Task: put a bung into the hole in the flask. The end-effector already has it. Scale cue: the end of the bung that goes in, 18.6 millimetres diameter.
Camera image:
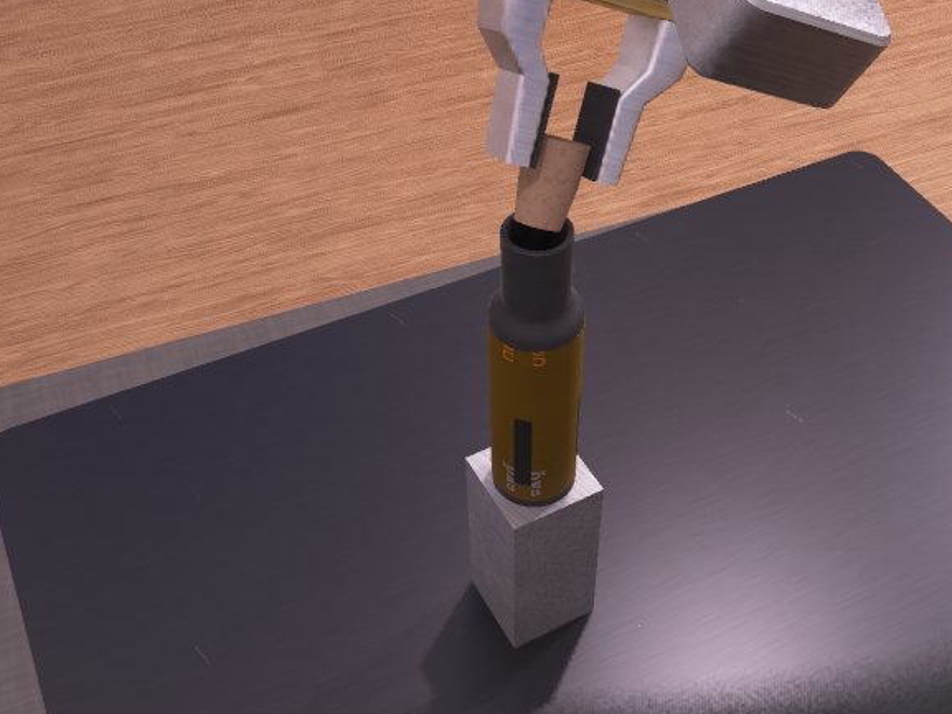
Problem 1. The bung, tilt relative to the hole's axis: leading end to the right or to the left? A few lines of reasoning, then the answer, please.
Leading end at [537, 224]
20 mm back along its center line: [553, 160]
If it were straight, that would be at [538, 172]
The difference has a component of 15.6 px to the right
At about 3.35 px/mm, that's 15.6 / 3.35 = 4.7 mm
Its top leans asin(4.7 / 20) = 14° that way, so its leading end points to the left
Answer: Left

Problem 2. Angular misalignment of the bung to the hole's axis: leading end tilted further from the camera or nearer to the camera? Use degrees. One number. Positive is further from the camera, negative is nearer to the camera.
-33

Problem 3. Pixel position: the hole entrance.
[537, 230]

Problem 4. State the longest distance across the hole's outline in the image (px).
62

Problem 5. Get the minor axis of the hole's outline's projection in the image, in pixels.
41

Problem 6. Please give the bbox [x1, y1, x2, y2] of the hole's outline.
[506, 210, 568, 250]

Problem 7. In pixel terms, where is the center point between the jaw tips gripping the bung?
[550, 169]

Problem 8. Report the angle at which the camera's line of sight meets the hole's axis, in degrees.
50

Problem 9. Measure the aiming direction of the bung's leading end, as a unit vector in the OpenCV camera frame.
[-0.24, 0.93, 0.26]

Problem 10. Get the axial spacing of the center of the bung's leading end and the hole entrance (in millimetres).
4.4

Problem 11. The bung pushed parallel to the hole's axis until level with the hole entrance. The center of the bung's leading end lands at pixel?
[537, 235]
